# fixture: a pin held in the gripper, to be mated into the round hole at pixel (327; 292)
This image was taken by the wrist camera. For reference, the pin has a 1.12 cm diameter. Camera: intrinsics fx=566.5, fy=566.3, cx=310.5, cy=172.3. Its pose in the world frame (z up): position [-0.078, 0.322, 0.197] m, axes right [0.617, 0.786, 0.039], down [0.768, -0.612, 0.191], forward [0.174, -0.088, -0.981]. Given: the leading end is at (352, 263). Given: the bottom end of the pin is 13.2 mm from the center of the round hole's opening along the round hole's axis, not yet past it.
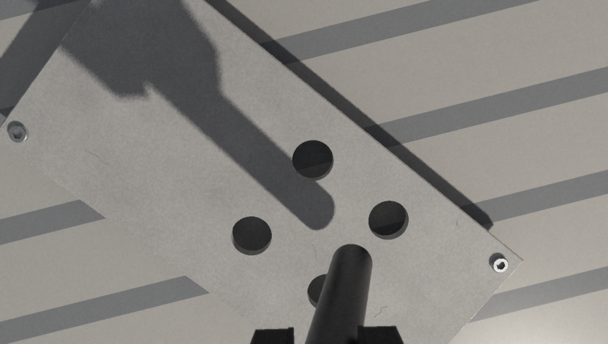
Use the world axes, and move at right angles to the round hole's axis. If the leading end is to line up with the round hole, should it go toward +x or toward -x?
+x
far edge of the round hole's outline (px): (331, 310)
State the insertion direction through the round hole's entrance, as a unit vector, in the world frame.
[0.00, 0.00, -1.00]
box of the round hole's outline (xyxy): [307, 273, 346, 311]
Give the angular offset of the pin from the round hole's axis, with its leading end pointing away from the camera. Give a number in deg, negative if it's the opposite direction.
0
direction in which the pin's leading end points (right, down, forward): [0.16, -0.24, 0.96]
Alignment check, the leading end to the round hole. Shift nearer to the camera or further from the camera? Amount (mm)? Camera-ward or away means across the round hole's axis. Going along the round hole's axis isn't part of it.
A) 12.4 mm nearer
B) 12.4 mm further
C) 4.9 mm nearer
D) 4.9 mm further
B
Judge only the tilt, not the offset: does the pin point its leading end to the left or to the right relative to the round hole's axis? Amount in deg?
right, 12°
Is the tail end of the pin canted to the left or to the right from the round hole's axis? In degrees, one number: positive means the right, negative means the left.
-12
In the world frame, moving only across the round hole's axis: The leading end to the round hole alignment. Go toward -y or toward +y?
-y
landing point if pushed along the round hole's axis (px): (347, 247)
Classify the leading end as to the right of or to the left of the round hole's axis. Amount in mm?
right, 8.9 mm
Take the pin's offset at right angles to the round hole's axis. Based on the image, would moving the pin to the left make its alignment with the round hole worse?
No
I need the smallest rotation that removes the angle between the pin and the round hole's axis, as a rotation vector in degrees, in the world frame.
[-11, 5, 0]
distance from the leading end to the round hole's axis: 15.2 mm
